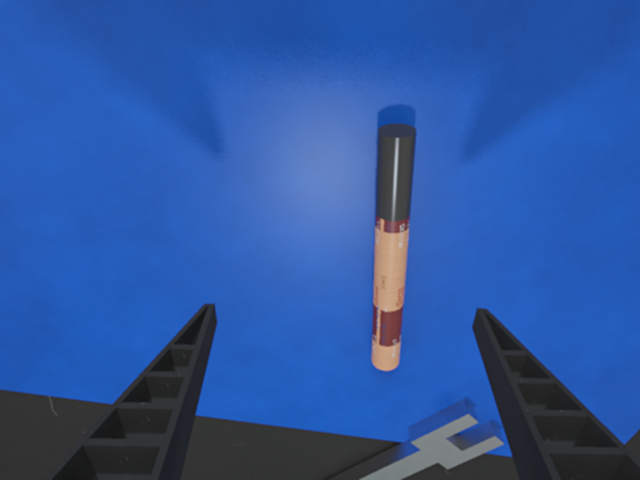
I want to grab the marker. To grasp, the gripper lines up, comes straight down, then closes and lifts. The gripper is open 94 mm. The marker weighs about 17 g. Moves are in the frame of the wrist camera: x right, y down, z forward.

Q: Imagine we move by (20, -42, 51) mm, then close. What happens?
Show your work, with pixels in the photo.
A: Open fingertips: (282, 207) and (482, 210)
Their height above the table: 6 mm
Way in: clear.
The fingers overlap it by 11 mm from their tips.
Width at the pads: 16 mm
Once gripped, the pads press on it head-on.
Weight: about 17 g
Center of mass: (390, 263), 30 mm horizontally from the middle of where it's gripped
The pads can hold that.
Answer: It's held firmly, and lifts cleanly.

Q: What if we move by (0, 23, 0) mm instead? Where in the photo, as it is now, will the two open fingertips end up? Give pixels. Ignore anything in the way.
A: (216, 375) and (474, 380)

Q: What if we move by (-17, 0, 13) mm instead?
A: (178, 308) and (418, 312)

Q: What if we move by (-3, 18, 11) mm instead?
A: (213, 354) and (456, 358)

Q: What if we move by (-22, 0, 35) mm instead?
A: (183, 300) and (397, 304)
